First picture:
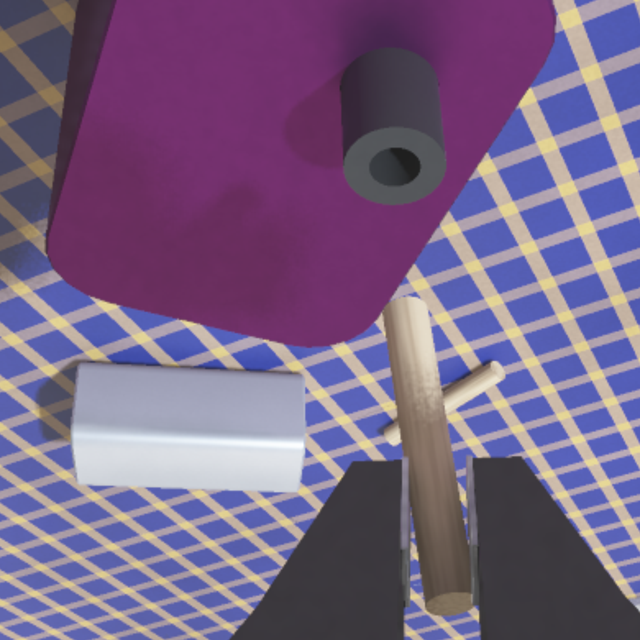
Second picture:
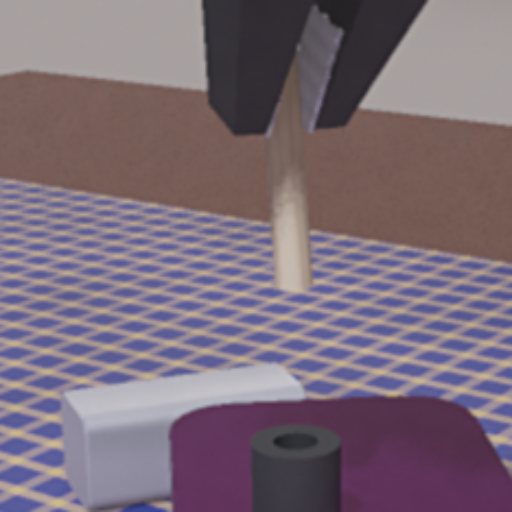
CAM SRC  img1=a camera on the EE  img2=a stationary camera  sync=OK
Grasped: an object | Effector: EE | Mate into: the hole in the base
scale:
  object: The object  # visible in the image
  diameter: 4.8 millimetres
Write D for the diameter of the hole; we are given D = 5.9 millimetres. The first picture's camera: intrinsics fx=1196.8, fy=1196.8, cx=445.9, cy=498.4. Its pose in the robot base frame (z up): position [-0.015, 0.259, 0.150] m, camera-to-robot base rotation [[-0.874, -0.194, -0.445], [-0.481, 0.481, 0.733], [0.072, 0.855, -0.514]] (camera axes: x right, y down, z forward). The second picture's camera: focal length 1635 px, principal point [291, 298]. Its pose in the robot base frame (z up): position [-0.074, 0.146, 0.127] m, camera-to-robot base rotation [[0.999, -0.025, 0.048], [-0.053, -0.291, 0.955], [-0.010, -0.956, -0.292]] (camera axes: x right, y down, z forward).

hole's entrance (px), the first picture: [394, 167]
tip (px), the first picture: [405, 311]
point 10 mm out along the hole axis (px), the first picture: [399, 231]
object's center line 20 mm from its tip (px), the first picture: [430, 470]
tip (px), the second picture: [294, 284]
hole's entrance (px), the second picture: [295, 441]
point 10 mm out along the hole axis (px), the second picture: [294, 369]
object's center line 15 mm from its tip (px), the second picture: [286, 170]
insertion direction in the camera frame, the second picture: [0.01, 0.96, 0.29]
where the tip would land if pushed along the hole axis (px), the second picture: [295, 441]
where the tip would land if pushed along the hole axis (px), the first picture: [395, 166]

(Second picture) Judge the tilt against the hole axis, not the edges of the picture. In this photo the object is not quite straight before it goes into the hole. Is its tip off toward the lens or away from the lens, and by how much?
Away from the lens, 2.0°

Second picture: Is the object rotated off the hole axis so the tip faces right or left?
right

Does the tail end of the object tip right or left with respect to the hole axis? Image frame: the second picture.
left

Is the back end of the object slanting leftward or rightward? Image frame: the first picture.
It slants rightward.

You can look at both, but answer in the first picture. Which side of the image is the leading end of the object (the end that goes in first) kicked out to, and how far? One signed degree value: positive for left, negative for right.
3.9°
